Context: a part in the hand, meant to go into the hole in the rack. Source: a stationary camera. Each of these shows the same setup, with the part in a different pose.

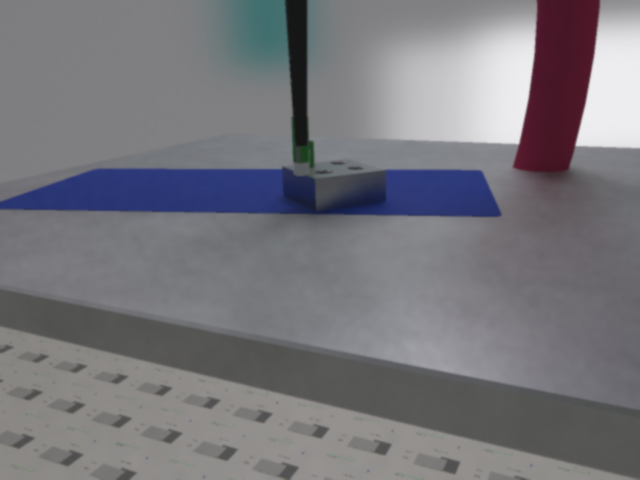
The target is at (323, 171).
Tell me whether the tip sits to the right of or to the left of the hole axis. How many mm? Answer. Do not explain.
left, 19.0 mm
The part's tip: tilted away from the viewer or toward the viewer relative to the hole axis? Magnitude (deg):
away, 9°
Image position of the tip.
(301, 173)

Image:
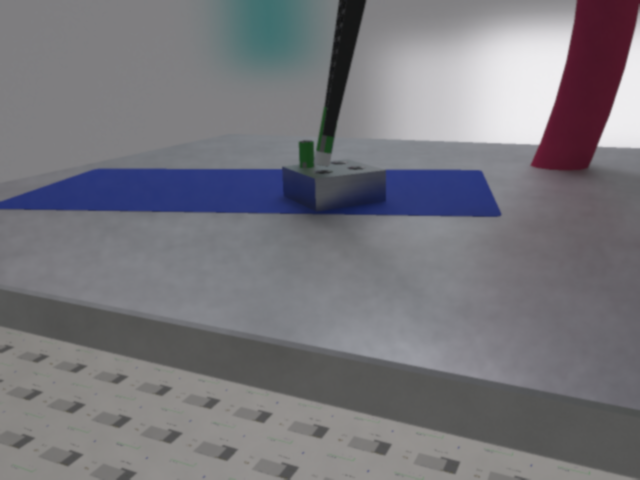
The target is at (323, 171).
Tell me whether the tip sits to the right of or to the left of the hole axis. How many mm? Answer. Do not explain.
left, 1.3 mm
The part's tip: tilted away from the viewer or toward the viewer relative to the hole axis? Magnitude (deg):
toward, 1°
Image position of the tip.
(321, 164)

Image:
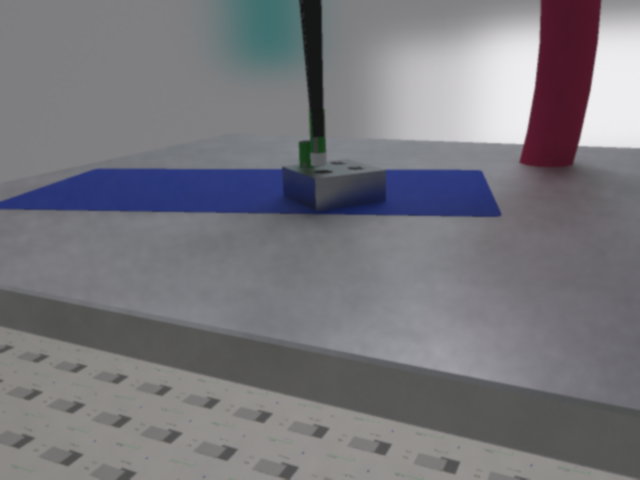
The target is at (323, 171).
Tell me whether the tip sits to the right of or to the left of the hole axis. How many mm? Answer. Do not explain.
left, 3.7 mm
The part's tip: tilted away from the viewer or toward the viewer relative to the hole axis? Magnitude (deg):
0°
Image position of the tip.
(318, 165)

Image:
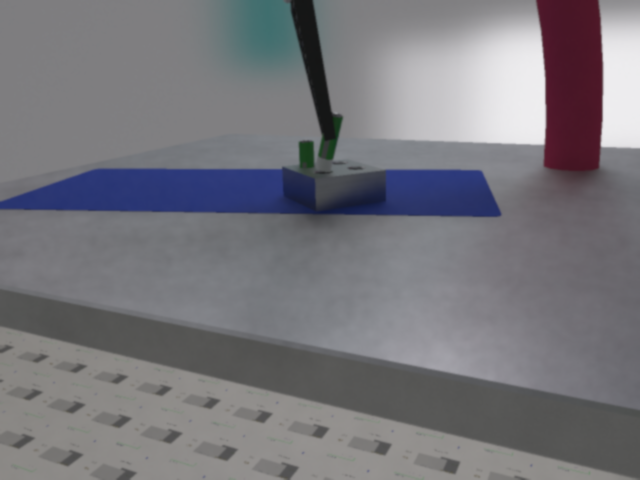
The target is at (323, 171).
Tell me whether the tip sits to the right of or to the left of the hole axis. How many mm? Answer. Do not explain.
left, 0.2 mm
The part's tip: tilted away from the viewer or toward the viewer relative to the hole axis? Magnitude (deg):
away, 11°
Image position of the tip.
(322, 168)
